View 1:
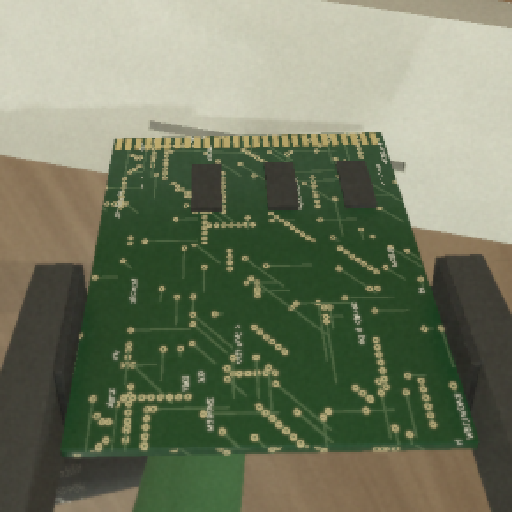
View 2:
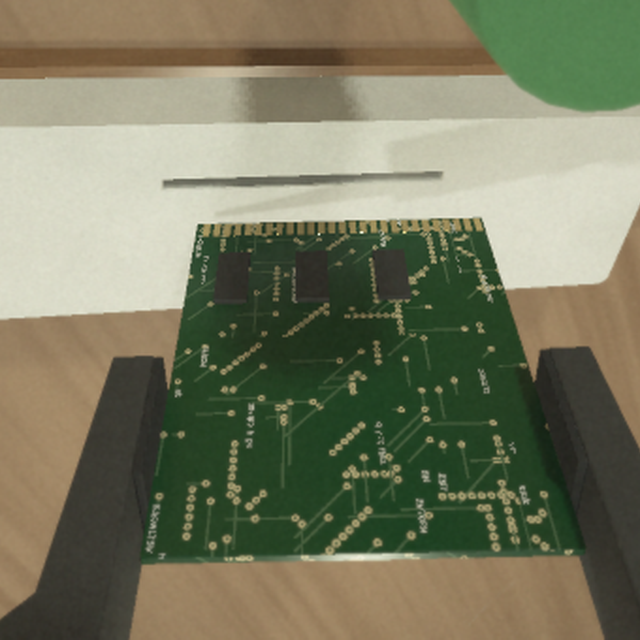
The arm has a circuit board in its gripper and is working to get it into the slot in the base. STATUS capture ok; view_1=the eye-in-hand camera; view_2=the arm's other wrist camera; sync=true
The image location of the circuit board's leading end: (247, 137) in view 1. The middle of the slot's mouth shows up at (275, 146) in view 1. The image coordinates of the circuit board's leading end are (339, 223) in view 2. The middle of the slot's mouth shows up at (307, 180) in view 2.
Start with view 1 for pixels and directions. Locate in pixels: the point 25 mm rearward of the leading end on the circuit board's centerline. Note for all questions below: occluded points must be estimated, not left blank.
(254, 226)
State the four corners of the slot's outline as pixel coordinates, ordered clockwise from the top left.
(150, 121), (405, 163), (403, 172), (149, 130)
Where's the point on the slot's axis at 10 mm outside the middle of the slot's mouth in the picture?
(271, 173)
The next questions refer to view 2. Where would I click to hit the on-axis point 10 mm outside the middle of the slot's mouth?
(315, 216)
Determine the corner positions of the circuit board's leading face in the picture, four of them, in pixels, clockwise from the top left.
(201, 223), (477, 217), (477, 223), (202, 229)
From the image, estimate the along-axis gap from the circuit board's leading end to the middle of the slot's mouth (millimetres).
7
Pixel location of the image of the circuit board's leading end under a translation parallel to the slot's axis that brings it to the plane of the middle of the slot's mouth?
(333, 199)
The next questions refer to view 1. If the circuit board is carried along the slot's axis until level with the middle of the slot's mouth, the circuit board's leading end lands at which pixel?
(251, 121)
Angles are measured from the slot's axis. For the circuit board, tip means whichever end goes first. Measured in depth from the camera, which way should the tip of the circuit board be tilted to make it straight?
Away from the camera
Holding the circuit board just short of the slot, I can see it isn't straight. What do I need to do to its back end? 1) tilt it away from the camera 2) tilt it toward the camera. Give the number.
2
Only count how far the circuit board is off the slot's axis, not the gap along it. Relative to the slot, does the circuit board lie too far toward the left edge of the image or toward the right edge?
It lies too far toward the left edge.
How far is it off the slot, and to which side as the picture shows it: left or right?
6 mm to the left
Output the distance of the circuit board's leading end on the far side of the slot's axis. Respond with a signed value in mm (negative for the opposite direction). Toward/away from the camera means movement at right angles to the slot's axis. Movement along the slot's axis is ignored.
-5
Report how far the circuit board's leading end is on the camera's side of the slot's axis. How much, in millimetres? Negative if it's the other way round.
5
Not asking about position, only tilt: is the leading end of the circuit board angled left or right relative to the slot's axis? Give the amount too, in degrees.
9° left
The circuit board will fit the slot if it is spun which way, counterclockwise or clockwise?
clockwise
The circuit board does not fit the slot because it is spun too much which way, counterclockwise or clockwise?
counterclockwise
